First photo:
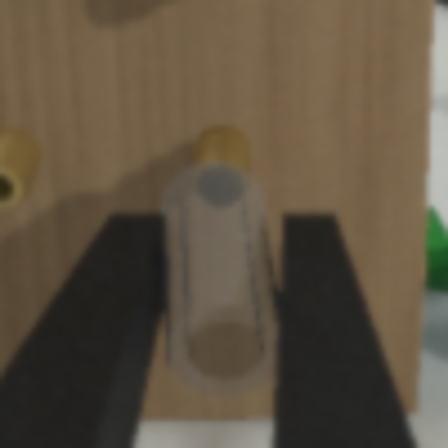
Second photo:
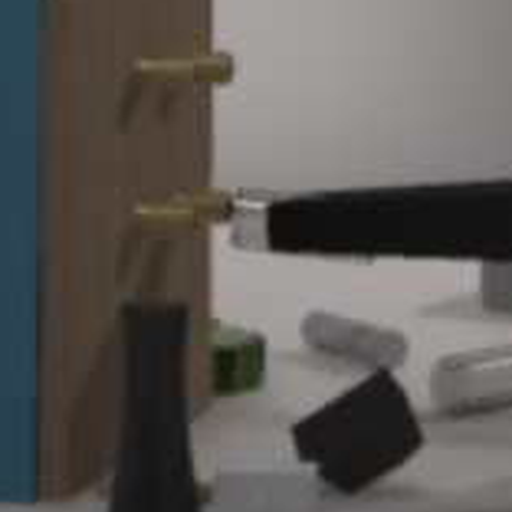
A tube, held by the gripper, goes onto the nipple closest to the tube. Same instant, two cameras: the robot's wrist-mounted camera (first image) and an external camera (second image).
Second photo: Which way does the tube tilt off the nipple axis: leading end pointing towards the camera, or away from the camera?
towards
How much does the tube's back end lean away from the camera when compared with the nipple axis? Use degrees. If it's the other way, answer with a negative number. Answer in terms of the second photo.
5
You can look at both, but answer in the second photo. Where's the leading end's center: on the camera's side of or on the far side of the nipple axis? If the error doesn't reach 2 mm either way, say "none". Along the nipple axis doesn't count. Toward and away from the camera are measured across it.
none
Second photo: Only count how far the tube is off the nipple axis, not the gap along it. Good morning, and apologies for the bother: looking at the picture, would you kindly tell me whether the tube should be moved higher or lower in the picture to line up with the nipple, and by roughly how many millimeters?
Higher, by 2.1 mm
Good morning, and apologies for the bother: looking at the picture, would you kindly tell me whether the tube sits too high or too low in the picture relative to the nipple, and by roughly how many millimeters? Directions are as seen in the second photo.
Too low, by 2.1 mm
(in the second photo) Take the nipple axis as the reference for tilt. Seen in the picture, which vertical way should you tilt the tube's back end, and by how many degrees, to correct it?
Up, 5°
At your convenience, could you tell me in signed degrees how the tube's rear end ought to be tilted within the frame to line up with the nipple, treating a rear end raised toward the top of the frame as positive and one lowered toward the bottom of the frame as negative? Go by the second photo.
+5°
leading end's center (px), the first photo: (212, 204)
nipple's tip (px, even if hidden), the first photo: (220, 186)
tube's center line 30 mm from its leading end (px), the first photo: (224, 340)
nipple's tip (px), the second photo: (230, 207)
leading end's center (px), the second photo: (236, 217)
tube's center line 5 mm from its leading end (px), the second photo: (257, 219)
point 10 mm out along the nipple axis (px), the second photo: (272, 208)
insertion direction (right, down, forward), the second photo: [-0.97, 0.02, 0.24]
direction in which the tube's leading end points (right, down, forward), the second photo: [-0.98, -0.09, 0.17]
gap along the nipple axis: 1.7 mm
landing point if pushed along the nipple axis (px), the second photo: (229, 216)
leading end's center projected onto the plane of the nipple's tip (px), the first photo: (213, 199)
